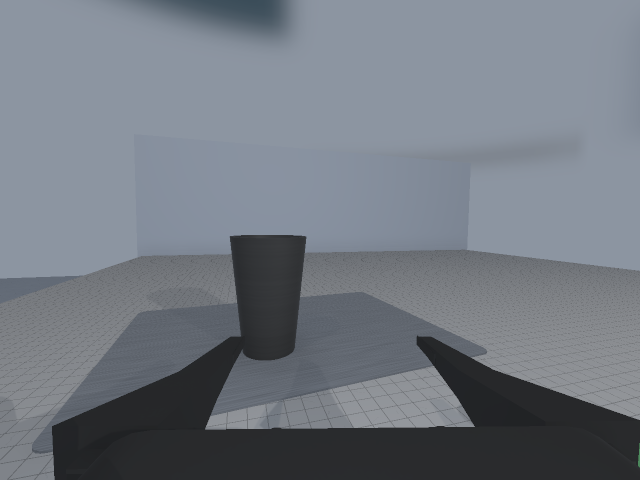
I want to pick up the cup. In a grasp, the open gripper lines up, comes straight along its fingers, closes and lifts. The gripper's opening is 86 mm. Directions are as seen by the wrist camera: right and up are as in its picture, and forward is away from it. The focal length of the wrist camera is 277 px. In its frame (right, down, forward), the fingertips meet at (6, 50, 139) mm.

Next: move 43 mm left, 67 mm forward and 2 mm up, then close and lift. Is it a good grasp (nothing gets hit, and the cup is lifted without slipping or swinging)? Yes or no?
No

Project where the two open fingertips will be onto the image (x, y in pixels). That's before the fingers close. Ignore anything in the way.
(210, 304) and (327, 304)

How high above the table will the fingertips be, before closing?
43 mm

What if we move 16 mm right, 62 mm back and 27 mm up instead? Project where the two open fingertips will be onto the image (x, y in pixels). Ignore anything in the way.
(240, 325) and (550, 325)

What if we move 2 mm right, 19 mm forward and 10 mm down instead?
(257, 345) and (407, 345)

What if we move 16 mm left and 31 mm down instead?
(212, 402) and (384, 401)

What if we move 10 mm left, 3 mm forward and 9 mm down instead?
(226, 356) and (395, 355)

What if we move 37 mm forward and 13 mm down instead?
(261, 338) and (396, 338)

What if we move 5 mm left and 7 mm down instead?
(234, 355) and (406, 354)

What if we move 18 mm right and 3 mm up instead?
(281, 333) and (452, 333)
